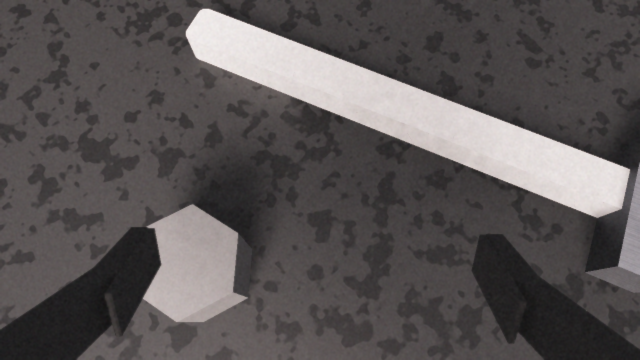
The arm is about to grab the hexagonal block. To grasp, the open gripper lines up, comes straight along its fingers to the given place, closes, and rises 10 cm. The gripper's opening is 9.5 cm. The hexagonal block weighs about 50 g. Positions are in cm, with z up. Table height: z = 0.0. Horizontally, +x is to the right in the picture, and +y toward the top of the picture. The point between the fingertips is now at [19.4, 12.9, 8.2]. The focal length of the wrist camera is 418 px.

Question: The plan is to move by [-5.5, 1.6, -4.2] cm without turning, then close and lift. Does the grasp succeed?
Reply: Yes

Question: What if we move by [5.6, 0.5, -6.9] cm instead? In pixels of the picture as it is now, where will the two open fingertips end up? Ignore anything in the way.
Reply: [334, 260] and [540, 264]

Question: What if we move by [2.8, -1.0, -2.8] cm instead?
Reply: [262, 287] and [528, 292]

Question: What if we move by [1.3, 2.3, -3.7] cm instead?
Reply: [231, 204] and [467, 208]

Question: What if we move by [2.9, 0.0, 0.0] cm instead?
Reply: [256, 246] and [571, 252]

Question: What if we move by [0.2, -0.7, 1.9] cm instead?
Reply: [135, 263] and [511, 270]

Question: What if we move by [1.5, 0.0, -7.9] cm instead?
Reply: [247, 274] and [446, 278]

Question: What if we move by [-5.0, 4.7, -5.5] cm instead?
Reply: [104, 165] and [311, 169]
